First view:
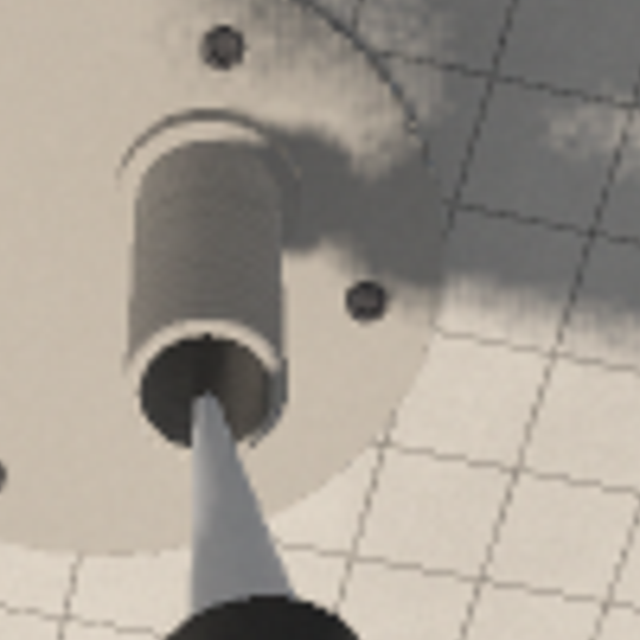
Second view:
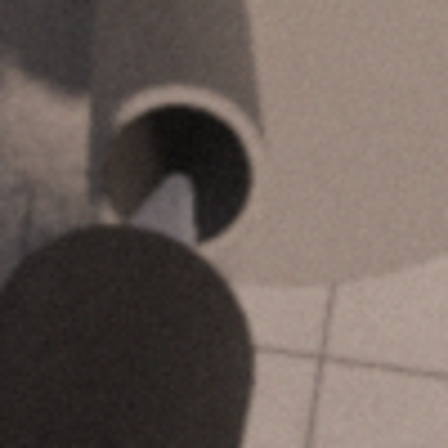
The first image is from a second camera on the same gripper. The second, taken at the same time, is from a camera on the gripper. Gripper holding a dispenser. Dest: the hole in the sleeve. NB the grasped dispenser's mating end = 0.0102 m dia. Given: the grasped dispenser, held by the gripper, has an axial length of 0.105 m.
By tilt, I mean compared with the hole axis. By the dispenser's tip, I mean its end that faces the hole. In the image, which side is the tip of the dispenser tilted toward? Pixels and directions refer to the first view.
Left
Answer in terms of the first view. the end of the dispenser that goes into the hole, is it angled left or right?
left
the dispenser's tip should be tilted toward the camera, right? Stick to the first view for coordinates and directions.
no
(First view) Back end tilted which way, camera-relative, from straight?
Away from the camera.
